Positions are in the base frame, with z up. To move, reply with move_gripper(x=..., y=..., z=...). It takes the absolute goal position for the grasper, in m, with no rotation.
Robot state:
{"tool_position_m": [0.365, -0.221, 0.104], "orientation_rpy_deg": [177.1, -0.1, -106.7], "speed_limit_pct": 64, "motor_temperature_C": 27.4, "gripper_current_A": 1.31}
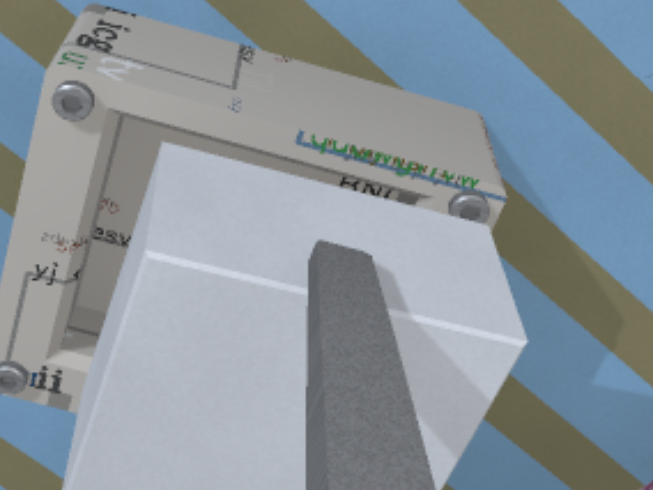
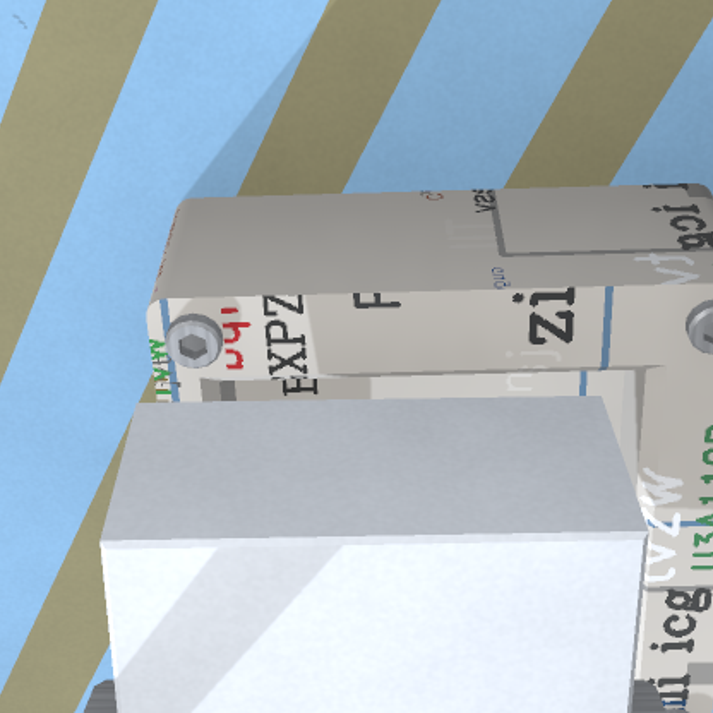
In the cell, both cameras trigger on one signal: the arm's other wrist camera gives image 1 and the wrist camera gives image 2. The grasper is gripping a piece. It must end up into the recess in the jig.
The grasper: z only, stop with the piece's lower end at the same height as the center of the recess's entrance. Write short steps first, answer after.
Now at [0.365, -0.221, 0.104]
Move by [0.000, 0.000, -0.013]
x: 0.365 + 0.000 = 0.365
y: -0.221 + 0.000 = -0.221
z: 0.104 - 0.013 = 0.091
Final answer: move_gripper(x=0.365, y=-0.221, z=0.091)
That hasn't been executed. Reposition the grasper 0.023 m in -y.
move_gripper(x=0.365, y=-0.244, z=0.104)
